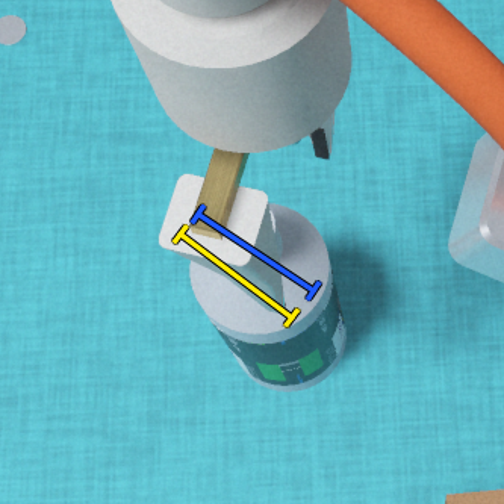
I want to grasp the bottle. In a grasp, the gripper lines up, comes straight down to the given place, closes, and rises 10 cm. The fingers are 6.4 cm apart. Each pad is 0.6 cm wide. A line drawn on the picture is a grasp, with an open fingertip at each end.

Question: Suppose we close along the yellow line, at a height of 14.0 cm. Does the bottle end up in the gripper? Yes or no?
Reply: No
